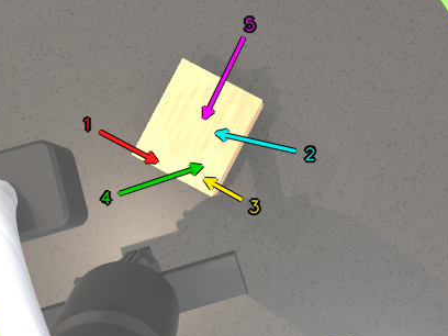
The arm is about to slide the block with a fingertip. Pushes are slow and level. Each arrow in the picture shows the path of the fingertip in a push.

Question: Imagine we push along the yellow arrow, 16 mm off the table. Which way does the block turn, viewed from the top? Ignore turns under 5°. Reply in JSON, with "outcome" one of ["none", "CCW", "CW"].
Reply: {"outcome": "CW"}
